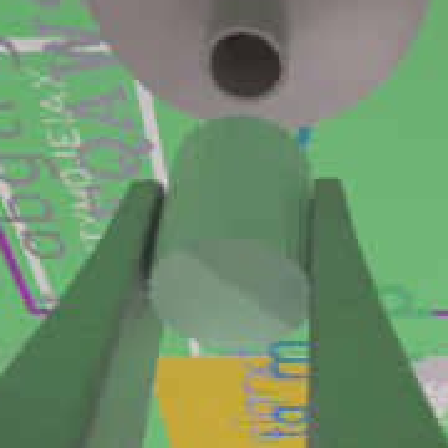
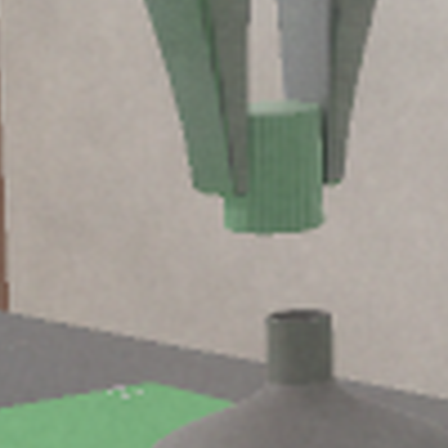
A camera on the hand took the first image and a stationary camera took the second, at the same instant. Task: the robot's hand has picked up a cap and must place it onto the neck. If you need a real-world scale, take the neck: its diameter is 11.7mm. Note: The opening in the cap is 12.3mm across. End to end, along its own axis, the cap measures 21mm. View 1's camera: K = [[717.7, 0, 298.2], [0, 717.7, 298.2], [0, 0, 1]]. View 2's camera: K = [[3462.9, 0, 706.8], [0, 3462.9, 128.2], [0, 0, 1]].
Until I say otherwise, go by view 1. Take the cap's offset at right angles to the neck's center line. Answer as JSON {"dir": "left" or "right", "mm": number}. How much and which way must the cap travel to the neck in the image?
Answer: {"dir": "left", "mm": 1}
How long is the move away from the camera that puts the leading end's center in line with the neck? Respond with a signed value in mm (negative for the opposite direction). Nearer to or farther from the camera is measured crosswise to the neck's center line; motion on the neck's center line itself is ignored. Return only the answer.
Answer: -6
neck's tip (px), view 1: (244, 66)
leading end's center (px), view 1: (242, 174)
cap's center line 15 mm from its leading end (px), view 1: (234, 258)
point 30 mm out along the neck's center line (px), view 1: (225, 217)
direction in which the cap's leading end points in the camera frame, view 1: [0.00, -0.74, 0.68]
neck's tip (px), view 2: (298, 315)
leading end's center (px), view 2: (274, 225)
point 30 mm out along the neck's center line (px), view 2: (293, 145)
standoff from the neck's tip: 15 mm
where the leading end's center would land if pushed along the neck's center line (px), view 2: (277, 311)
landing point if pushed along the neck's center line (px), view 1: (250, 105)
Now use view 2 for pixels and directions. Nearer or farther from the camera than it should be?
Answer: farther
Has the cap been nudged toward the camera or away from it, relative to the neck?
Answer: Away from it
